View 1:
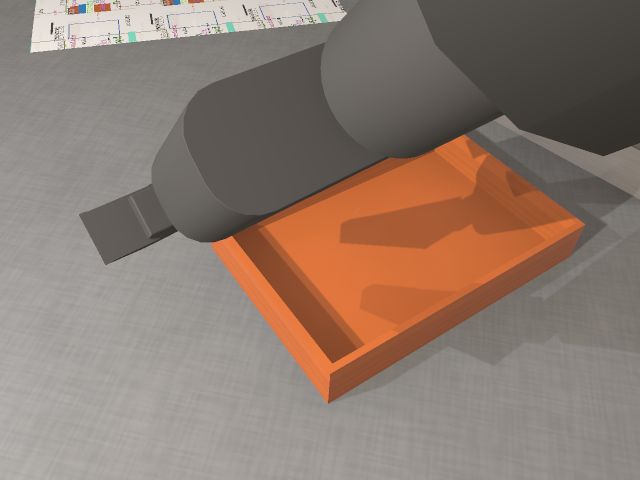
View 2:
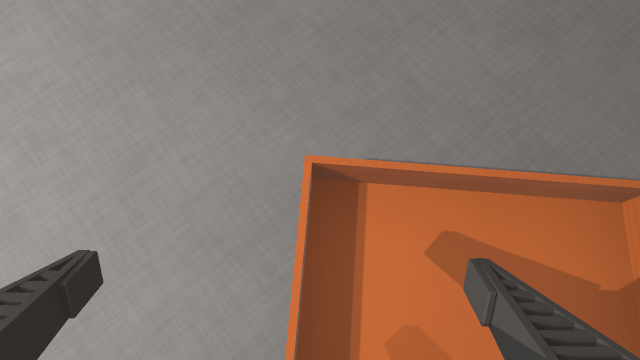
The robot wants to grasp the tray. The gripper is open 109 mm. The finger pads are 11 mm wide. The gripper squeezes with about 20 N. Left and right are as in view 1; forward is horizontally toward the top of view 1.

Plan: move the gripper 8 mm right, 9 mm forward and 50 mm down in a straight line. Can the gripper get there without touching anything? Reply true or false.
true
